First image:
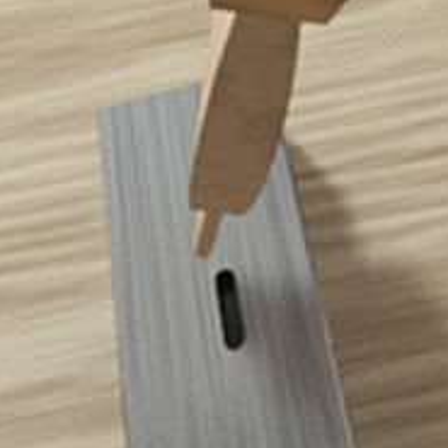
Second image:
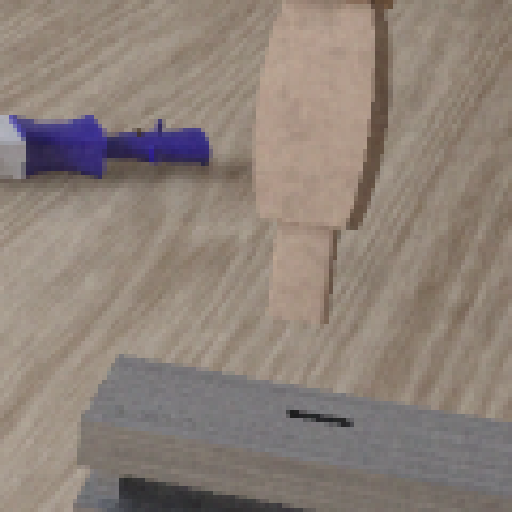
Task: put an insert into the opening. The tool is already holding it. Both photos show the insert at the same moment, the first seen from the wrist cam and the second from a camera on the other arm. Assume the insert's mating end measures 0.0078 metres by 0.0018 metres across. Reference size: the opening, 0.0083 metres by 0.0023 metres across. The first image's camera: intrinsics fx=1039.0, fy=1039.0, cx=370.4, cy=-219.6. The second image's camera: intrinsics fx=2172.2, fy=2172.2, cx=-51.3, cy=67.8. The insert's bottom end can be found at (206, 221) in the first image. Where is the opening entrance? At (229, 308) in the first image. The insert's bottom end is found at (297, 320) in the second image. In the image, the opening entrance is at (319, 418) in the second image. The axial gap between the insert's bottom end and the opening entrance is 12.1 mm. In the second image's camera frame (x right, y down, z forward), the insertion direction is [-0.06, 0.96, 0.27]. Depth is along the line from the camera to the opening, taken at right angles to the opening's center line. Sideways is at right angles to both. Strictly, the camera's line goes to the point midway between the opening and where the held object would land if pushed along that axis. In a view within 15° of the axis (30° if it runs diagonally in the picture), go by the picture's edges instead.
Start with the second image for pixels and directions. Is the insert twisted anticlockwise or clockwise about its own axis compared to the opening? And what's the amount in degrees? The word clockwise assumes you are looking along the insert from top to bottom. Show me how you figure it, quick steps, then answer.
Across its bottom, its midline runs from (267, 315) to (327, 325)
Matched to the opening, that would run from (265, 315) to (328, 324)
So it's rolled about 15° clockwise
Answer: 15 degrees clockwise
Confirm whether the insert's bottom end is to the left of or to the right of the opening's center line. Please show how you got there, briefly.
Bottom at (297, 320), opening at (319, 418)
Gap along the axis ≈ 12.1 mm
Pushed straight in, it lands at (286, 411)
Its miss has a component of 32.7 px to the left
Scale that way ≈ 8.27 px/mm
Offset = 32.7 / 8.27 = 4.0 mm
Answer: Left
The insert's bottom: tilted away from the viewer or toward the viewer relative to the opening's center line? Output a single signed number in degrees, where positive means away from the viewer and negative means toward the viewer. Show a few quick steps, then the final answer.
If it were straight, the insert would be seen about 69° from end-on
It's seen about 86° from end-on
Its top leans 86 - 69 = 17° away from the viewer, so its bottom points toward the viewer
Answer: -17
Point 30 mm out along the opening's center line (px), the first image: (172, 178)
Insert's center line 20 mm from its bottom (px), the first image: (236, 104)
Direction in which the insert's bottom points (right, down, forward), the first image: [-0.23, 0.77, 0.60]
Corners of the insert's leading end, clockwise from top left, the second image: (265, 315), (270, 315), (329, 325), (324, 325)
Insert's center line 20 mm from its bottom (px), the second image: (316, 157)
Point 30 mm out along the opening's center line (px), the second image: (346, 186)
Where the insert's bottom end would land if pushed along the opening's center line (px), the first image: (226, 269)
